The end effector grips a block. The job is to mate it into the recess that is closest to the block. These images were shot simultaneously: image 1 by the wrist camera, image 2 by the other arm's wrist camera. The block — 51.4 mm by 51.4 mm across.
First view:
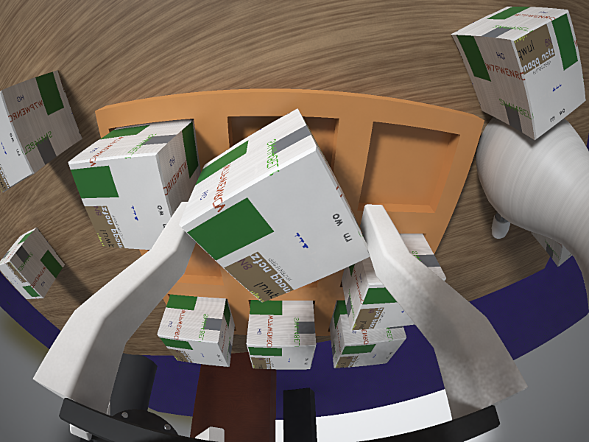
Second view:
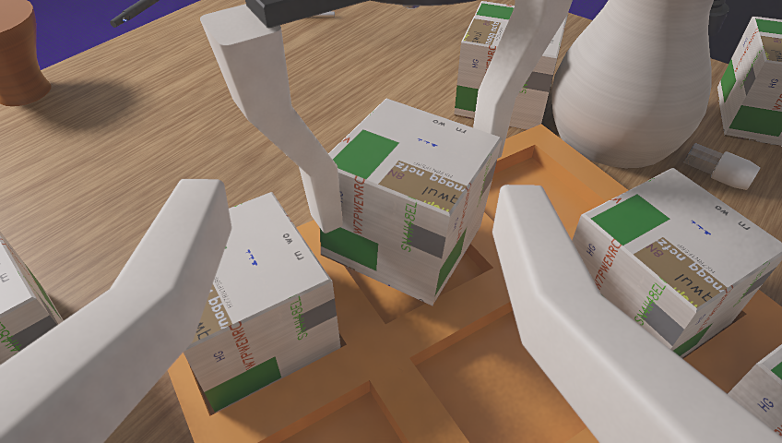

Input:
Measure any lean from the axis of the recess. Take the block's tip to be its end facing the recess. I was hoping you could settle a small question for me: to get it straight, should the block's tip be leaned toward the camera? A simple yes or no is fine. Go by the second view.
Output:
No
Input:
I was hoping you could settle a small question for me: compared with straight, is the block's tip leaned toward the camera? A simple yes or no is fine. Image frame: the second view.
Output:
Yes
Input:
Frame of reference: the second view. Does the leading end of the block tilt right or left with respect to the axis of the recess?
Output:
Left
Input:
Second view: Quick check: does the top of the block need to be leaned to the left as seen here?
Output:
Yes.
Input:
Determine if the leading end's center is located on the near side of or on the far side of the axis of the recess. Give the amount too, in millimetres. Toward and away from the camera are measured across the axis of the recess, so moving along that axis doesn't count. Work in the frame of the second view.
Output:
Near side, 2.5 mm
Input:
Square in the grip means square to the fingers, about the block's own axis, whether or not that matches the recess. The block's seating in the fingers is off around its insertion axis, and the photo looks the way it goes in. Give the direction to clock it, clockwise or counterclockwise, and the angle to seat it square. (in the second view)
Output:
clockwise, 30.6°
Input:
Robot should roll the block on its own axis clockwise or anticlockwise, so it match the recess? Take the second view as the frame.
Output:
clockwise
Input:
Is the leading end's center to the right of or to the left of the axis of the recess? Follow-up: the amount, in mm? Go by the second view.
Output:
Left, 1.3 mm
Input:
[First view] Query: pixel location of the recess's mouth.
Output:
x=282, y=166
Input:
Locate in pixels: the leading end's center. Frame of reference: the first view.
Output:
x=276, y=177
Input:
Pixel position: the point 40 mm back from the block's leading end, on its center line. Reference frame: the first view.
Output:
x=281, y=226
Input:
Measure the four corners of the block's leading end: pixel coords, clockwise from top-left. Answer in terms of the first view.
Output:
x=207, y=164, x=296, y=110, x=340, y=191, x=261, y=230
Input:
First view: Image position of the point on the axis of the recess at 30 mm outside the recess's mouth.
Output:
x=280, y=196
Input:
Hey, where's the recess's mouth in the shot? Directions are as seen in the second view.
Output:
x=406, y=251
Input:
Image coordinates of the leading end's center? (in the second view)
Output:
x=403, y=241
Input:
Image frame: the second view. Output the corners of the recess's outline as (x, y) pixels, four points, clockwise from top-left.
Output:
x=323, y=236, x=423, y=193, x=493, y=267, x=385, y=324
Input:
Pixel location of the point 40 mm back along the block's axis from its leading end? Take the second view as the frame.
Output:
x=411, y=169
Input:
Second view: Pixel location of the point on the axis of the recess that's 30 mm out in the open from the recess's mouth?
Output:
x=407, y=204
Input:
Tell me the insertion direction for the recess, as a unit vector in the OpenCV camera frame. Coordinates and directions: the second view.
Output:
[0.00, 0.69, 0.73]
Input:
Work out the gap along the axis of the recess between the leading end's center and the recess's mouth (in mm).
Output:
10.0 mm
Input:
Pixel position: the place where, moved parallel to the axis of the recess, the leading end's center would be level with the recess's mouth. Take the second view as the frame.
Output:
x=403, y=256
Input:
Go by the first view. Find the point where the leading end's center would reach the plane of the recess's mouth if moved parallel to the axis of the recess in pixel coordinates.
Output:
x=277, y=168
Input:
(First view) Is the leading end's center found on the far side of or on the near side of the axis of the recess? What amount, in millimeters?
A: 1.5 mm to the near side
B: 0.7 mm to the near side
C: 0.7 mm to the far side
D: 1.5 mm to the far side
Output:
D
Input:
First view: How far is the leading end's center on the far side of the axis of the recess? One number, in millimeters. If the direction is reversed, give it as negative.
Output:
+1.5
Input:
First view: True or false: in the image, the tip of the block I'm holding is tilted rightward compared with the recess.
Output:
False
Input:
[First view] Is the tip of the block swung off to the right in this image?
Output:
No.
